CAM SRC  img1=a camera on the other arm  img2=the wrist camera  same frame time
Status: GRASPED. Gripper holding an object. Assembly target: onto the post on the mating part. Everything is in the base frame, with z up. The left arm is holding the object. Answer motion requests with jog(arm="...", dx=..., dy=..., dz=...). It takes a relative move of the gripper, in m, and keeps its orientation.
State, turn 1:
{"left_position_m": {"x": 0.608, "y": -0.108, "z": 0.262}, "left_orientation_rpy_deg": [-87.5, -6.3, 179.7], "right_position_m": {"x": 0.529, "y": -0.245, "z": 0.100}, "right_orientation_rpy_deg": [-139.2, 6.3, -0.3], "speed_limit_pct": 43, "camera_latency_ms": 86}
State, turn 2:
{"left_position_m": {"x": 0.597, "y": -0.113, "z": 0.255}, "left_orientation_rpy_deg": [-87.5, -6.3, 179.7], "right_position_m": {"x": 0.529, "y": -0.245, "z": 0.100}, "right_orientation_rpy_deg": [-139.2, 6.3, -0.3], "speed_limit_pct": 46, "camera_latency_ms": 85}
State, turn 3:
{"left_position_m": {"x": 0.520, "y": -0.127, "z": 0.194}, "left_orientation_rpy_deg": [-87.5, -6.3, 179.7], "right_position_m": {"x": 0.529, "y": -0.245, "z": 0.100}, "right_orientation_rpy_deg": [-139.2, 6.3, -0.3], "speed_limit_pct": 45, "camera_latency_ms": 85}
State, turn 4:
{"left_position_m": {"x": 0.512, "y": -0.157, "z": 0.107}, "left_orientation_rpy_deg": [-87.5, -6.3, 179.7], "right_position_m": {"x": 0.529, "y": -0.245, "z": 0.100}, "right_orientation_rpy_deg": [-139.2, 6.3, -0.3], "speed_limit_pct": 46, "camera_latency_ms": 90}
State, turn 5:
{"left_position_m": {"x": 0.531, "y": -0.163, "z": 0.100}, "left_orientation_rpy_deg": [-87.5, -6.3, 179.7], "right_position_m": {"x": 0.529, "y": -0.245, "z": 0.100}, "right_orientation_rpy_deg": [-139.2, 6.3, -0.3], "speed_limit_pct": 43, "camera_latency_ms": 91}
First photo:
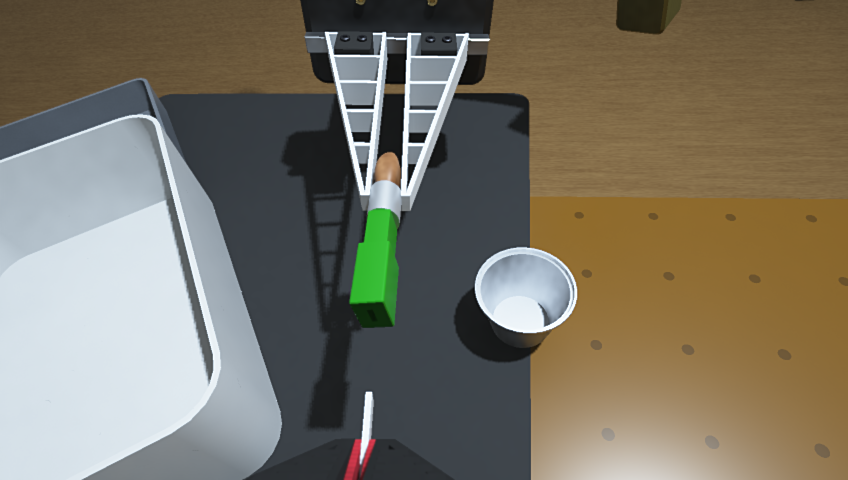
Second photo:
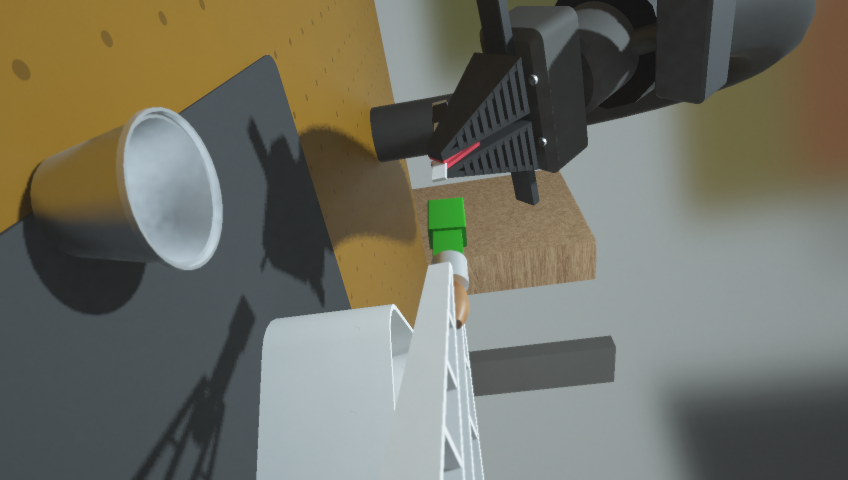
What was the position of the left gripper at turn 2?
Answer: {"x": 0.597, "y": -0.113, "z": 0.255}
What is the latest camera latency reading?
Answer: 91 ms
